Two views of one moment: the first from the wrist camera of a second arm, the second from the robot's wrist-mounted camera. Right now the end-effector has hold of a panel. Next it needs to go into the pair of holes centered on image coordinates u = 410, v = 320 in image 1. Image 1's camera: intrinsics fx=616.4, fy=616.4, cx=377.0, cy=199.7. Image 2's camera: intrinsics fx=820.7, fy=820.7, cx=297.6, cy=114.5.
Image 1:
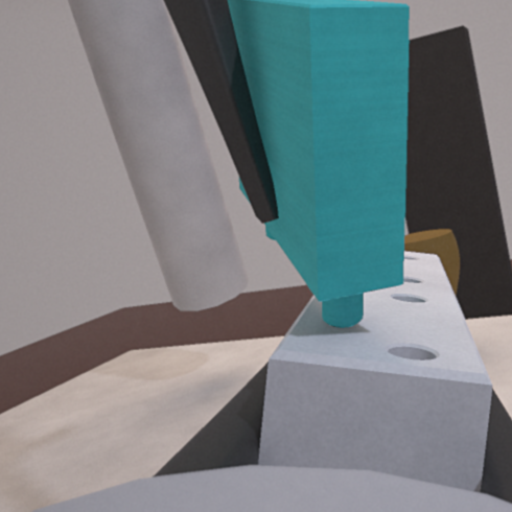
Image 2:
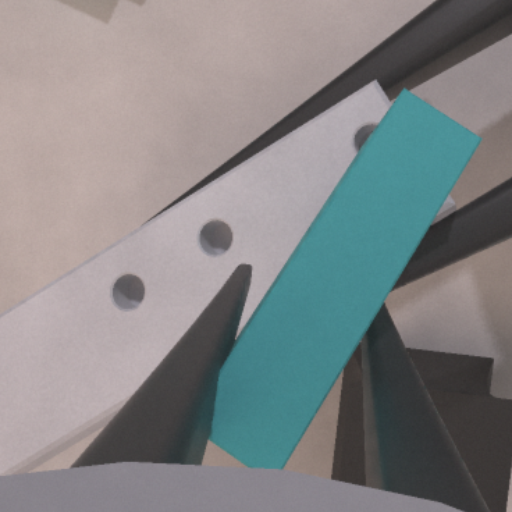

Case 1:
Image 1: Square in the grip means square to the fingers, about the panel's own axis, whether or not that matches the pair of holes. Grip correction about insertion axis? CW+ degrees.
-26.3°
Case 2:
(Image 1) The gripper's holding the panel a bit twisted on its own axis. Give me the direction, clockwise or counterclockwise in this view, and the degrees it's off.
Clockwise, 26.3°
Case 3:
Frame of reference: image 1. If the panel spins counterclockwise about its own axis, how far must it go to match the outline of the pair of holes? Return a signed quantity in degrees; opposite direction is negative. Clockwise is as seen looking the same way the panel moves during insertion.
-26.7
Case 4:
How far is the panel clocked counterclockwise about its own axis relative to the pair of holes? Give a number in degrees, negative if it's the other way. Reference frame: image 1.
26.7
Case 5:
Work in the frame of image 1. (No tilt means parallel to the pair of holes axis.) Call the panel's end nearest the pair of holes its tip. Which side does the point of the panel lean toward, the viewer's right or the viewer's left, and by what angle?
The viewer's right, 5.7°
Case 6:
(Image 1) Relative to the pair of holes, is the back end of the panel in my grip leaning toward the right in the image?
No
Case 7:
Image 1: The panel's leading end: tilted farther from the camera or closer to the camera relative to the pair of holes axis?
Farther
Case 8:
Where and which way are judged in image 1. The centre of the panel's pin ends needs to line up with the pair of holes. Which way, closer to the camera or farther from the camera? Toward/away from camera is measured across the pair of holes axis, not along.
Closer
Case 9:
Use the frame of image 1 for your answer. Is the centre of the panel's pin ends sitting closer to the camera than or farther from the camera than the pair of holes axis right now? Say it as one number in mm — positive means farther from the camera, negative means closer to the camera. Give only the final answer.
9.5
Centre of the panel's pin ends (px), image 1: (308, 271)
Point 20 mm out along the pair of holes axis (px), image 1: (421, 222)
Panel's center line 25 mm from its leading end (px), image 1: (304, 161)
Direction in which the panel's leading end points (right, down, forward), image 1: [-0.01, 0.94, 0.33]
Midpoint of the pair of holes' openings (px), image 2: (292, 189)
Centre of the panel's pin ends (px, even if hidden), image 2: (306, 294)
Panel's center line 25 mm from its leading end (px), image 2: (319, 286)
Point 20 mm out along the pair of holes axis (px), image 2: (273, 179)
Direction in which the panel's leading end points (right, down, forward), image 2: [-0.09, 0.27, 0.96]
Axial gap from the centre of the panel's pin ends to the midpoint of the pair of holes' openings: 6.0 mm
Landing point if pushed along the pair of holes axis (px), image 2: (311, 294)
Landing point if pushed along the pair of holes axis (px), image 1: (305, 298)
